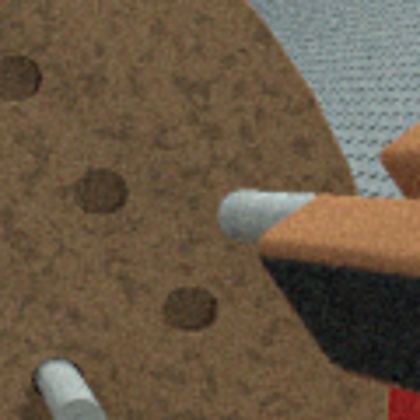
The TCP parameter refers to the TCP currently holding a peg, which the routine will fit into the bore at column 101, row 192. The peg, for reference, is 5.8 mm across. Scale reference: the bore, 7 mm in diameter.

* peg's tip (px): (243, 216)
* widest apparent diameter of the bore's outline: 55 px
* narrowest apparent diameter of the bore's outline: 48 px
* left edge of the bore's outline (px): (73, 191)
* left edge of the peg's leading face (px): (218, 215)
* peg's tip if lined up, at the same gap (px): (155, 222)

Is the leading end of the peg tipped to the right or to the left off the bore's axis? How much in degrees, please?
20° left

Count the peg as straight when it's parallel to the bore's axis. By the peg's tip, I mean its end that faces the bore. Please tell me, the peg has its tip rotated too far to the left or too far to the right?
Too far to the left.

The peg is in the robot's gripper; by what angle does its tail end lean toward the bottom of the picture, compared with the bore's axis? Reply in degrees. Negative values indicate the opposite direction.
-4

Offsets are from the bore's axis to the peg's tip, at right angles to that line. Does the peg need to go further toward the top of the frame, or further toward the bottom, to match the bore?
Further toward the bottom

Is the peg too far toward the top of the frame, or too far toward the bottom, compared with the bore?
Too far toward the top
